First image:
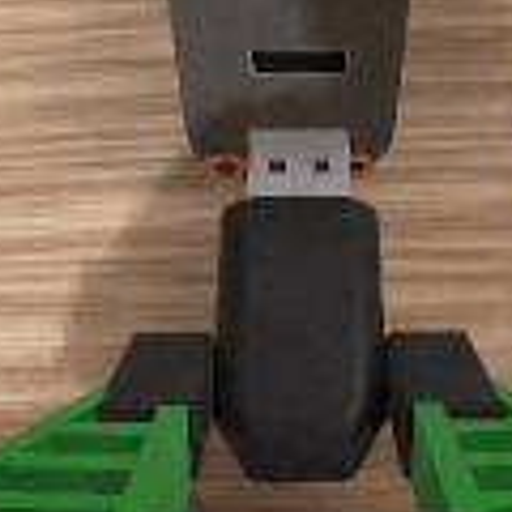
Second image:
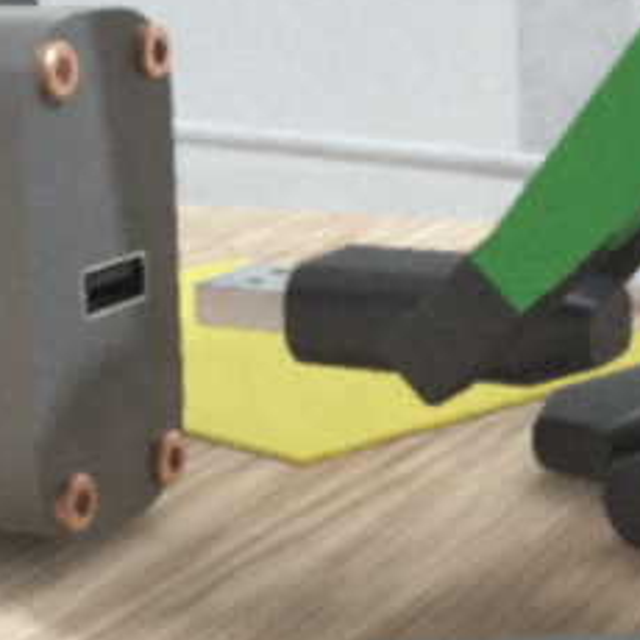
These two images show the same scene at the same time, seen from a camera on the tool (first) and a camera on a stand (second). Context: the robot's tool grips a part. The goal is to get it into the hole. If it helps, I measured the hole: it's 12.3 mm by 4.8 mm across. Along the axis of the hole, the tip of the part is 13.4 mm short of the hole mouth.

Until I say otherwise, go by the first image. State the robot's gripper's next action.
It's lined up and straight, so guide it straight in.
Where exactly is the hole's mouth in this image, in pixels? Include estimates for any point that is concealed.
(299, 60)
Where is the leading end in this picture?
(299, 139)
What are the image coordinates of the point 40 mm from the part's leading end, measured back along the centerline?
(300, 447)
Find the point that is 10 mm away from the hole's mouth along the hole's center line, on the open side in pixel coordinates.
(299, 119)
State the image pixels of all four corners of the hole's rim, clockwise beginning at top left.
(251, 48), (346, 48), (345, 73), (253, 73)
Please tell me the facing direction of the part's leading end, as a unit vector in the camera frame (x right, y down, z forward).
[-0.03, -0.85, 0.52]
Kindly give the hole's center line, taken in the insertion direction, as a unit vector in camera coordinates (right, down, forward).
[-0.03, -0.85, 0.52]
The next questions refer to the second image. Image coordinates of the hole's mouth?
(114, 284)
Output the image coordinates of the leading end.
(221, 293)
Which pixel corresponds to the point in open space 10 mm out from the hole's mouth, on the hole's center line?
(193, 291)
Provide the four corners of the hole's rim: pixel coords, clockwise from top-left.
(83, 273), (143, 253), (145, 295), (84, 317)
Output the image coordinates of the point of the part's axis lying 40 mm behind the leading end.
(583, 325)
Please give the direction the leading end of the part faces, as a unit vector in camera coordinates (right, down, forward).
[-0.83, -0.01, 0.56]
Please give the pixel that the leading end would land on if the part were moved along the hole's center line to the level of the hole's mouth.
(114, 284)
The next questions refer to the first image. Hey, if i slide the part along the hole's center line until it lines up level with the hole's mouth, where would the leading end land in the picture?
(299, 60)
